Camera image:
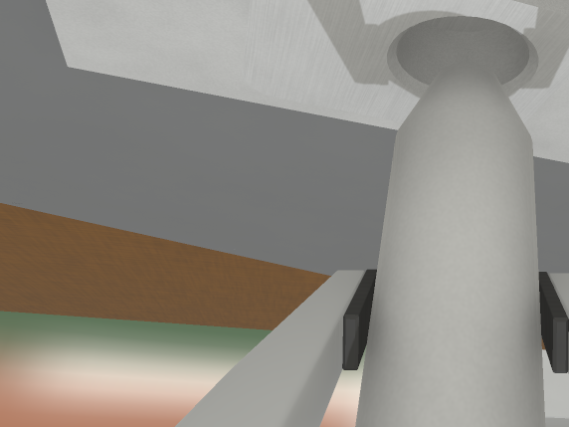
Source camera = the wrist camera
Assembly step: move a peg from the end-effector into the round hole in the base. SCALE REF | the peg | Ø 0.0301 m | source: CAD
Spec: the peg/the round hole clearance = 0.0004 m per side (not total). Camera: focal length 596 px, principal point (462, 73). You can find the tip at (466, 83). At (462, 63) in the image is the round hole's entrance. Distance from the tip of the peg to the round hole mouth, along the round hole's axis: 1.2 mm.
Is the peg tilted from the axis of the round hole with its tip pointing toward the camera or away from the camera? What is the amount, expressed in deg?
8° away
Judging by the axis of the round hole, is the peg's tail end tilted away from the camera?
No
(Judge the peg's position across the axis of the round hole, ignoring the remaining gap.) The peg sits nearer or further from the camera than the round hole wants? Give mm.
Further, 6.8 mm.
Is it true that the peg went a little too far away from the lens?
Yes
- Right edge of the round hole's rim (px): (529, 65)
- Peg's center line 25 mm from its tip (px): (462, 173)
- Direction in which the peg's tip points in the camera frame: [0.04, -0.75, 0.66]
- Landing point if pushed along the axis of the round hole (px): (466, 79)
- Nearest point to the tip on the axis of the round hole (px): (462, 68)
